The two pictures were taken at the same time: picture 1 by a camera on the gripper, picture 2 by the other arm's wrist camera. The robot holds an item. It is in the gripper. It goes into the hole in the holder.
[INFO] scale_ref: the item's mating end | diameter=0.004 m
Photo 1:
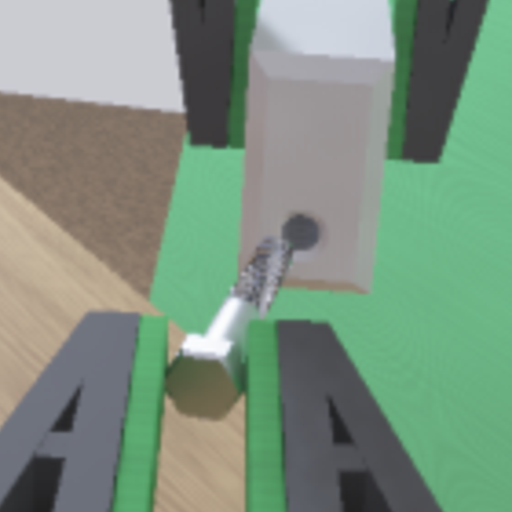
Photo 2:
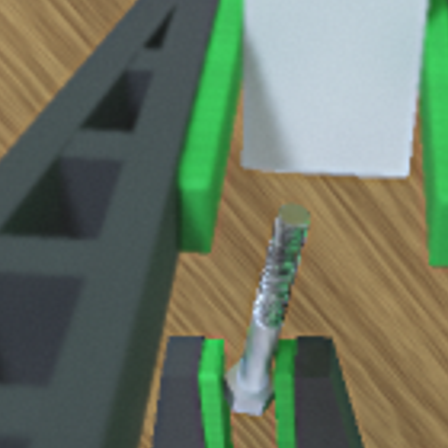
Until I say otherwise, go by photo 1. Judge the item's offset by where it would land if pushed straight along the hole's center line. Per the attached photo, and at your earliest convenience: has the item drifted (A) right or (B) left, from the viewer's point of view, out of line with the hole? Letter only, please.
B

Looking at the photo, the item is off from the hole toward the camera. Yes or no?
Yes

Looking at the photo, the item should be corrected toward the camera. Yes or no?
No
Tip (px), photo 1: [275, 254]
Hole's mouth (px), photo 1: [300, 236]
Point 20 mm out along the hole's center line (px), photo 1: [294, 307]
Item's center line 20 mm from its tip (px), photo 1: [230, 333]
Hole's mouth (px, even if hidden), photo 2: [323, 68]
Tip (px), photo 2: [294, 214]
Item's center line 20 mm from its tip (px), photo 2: [263, 336]
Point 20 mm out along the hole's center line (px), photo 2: [315, 208]
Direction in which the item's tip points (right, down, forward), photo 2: [0.22, -0.81, -0.54]
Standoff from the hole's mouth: 17.1 mm
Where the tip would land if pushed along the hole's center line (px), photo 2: [299, 91]
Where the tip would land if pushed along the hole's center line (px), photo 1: [282, 196]

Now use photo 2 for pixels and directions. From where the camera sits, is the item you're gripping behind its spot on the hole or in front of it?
In front

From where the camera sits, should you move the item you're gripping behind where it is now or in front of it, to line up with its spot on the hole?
Behind

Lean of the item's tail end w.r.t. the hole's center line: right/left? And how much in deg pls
9° left

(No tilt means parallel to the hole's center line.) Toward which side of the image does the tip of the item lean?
Right
